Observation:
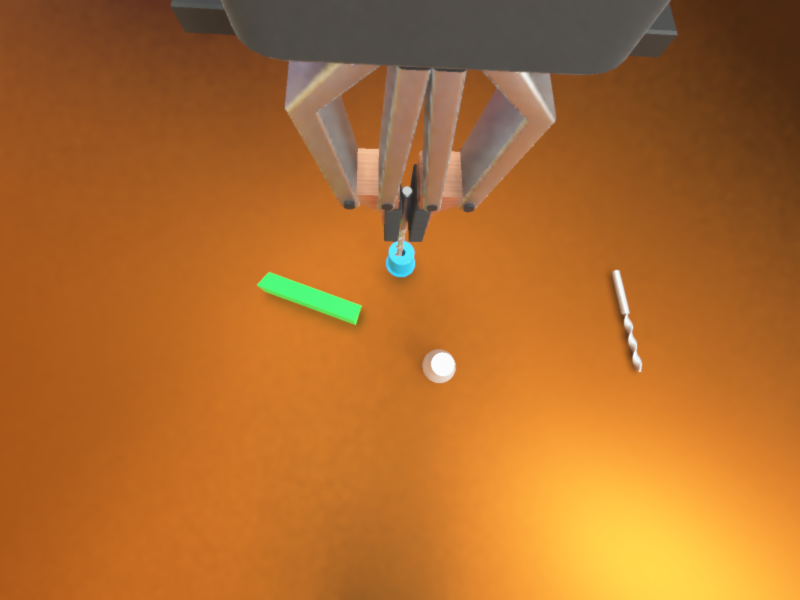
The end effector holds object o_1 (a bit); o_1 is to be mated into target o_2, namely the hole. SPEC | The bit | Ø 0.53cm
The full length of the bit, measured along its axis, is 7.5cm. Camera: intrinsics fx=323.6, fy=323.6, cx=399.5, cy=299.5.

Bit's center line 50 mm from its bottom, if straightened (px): [401, 216]
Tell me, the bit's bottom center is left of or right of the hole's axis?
Left
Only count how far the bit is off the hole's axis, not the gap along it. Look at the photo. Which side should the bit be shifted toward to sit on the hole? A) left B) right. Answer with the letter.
B
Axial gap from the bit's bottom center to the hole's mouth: 9.3 mm
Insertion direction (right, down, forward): [-0.03, 0.27, 0.96]
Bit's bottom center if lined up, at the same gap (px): [402, 246]
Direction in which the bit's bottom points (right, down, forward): [-0.06, 0.24, 0.97]
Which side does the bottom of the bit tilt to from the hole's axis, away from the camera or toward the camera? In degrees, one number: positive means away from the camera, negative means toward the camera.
+1
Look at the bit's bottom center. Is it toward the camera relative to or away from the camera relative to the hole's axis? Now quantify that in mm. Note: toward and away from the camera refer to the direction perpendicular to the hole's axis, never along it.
Toward, 6.1 mm
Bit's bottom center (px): [398, 254]
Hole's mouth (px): [401, 252]
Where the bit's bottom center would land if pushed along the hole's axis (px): [397, 260]
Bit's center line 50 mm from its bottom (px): [403, 218]
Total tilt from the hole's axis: 2 degrees
